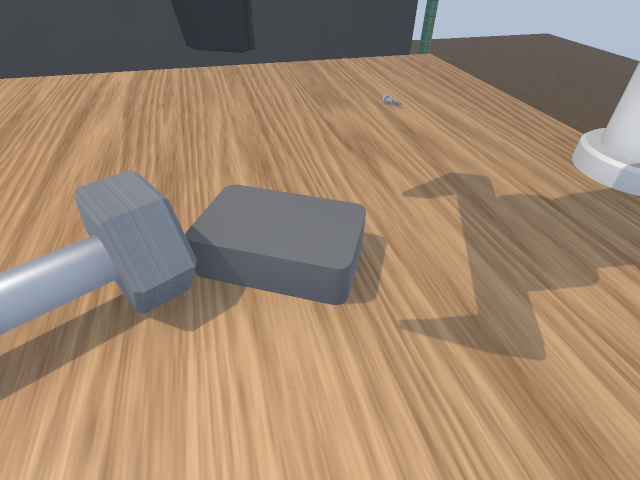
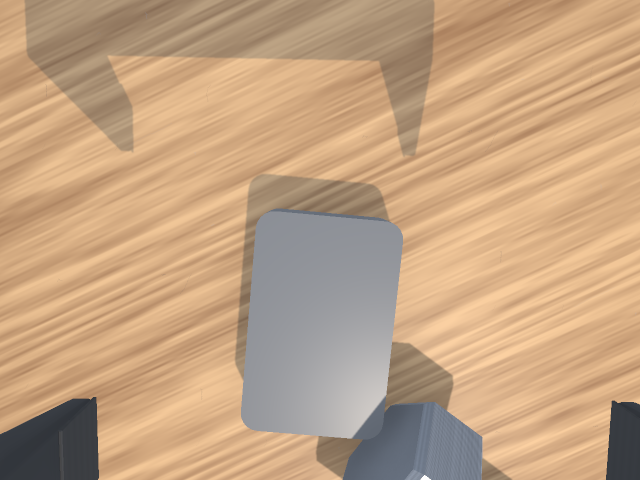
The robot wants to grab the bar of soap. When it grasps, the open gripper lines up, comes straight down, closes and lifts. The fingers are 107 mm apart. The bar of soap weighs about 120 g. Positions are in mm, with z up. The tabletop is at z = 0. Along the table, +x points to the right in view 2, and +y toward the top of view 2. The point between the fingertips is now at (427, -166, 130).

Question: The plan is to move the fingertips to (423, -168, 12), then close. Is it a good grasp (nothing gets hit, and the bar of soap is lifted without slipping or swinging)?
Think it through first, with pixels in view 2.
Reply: Open fingertips: (200, 310) and (445, 312)
Their height above the table: 12 mm
Way in: clear.
The fingers overlap it by 15 mm from their tips.
Width at the pads: 60 mm
Once gripped, the pads press on it about 5° from head-on.
Weight: about 120 g
Center of mass: (320, 319), 4 mm horizontally from the middle of where it's gripped
The pads can hold that.
Answer: Yes.

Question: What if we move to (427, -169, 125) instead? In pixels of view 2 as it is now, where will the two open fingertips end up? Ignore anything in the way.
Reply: (109, 439) and (593, 442)

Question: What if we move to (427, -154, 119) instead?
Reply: (116, 361) and (582, 365)
